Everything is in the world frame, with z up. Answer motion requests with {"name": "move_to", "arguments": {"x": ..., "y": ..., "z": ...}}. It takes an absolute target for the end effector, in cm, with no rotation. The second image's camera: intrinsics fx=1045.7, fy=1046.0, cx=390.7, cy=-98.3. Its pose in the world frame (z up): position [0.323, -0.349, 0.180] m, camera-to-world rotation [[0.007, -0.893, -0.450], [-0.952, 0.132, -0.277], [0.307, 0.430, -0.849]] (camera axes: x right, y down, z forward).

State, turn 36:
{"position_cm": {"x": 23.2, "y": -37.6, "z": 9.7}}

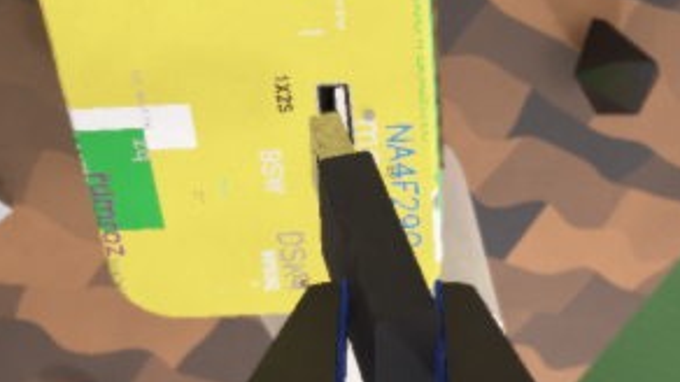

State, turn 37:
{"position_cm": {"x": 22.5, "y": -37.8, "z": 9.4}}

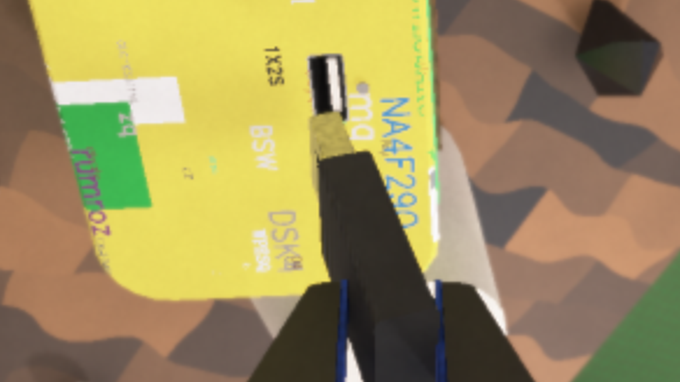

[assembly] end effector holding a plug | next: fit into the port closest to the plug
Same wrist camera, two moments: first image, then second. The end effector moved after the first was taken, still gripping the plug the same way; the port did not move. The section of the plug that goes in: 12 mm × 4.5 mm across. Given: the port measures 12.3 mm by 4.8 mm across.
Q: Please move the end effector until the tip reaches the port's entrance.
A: {"name": "move_to", "arguments": {"x": 22.8, "y": -38.1, "z": 8.5}}
